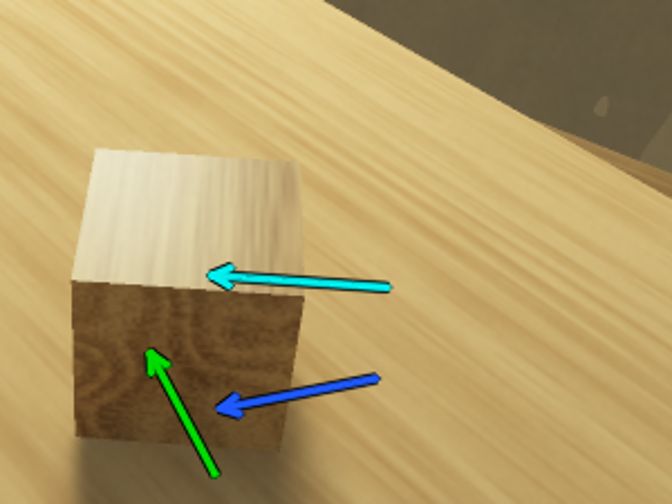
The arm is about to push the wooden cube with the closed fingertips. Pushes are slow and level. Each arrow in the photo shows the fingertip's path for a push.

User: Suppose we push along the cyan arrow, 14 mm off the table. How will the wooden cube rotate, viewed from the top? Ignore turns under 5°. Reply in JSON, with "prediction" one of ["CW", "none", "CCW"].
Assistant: {"prediction": "CCW"}
